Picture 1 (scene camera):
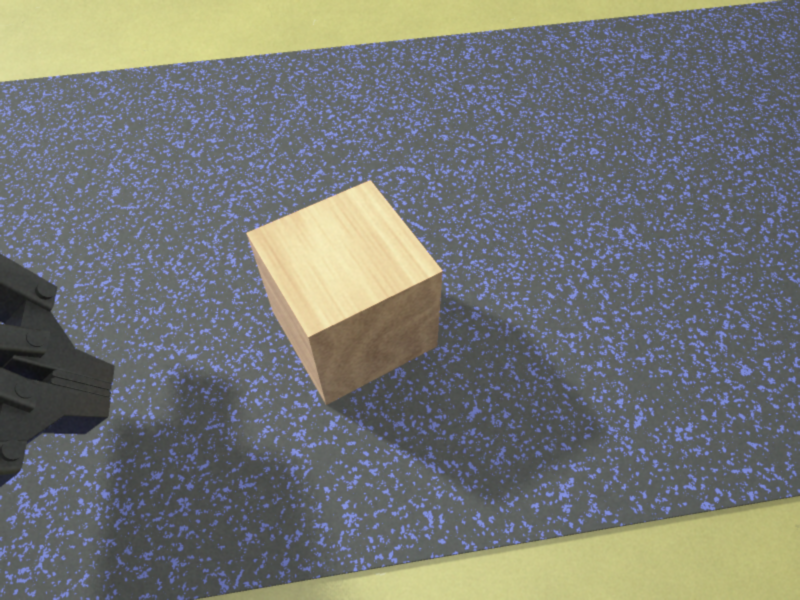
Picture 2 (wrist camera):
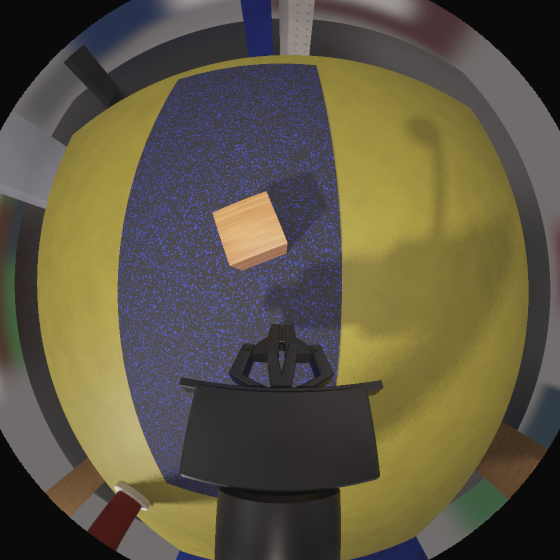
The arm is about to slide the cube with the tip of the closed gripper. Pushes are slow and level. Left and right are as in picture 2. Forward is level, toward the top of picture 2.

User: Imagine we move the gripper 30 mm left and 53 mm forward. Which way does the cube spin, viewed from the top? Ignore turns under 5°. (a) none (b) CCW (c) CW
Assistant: c

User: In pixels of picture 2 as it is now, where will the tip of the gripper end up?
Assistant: [242, 258]

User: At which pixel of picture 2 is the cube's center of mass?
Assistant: [252, 234]

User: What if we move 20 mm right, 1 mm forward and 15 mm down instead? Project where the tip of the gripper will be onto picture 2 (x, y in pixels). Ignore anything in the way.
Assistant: [306, 323]
